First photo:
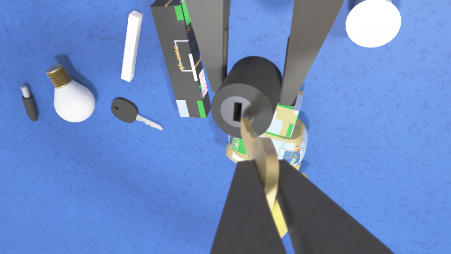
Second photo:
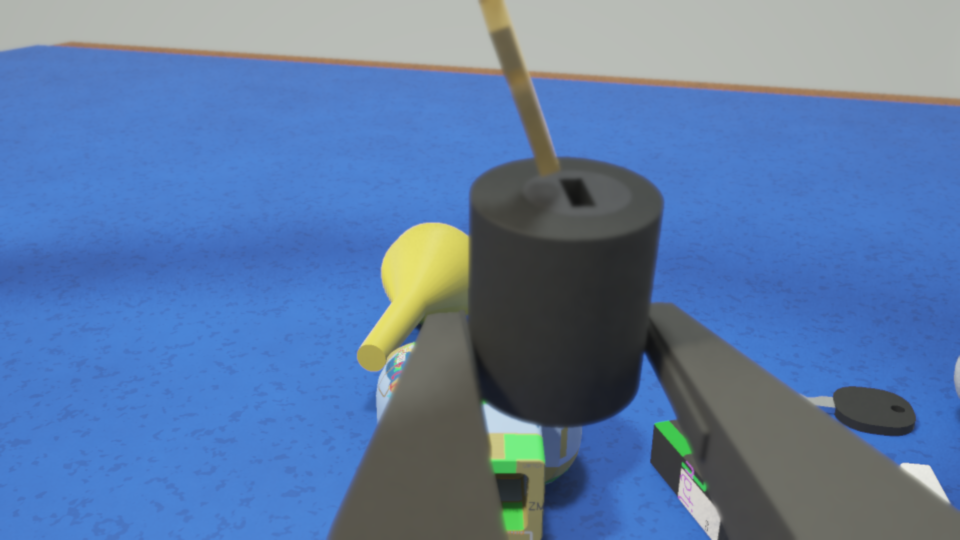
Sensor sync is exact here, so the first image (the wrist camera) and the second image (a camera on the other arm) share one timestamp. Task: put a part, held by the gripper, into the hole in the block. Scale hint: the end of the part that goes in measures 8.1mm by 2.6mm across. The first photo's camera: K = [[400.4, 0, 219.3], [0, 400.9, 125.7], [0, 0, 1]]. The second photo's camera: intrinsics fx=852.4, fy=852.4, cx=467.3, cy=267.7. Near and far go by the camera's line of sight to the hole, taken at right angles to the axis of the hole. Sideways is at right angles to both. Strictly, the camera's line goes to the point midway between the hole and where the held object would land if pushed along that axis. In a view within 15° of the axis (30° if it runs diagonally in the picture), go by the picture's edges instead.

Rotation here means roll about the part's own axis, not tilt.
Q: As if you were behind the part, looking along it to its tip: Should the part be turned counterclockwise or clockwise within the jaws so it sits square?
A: counterclockwise
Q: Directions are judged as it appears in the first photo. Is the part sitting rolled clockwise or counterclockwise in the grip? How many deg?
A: clockwise, 6°
